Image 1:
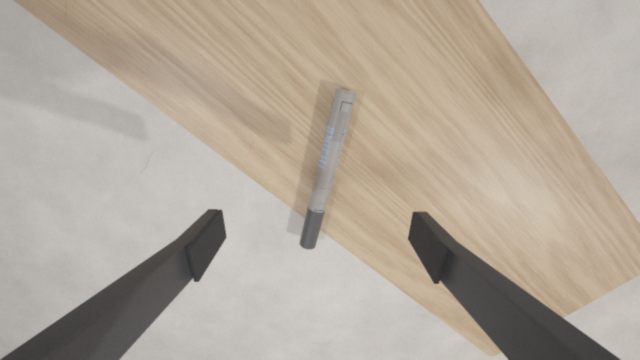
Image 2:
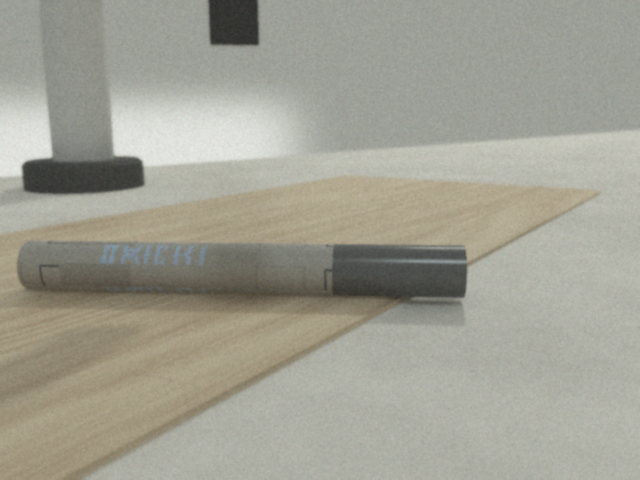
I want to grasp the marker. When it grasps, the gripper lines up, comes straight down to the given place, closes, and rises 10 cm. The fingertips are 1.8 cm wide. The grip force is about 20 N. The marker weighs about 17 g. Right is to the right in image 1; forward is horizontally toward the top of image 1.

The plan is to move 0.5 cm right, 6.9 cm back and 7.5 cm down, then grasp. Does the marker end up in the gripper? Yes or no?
Yes
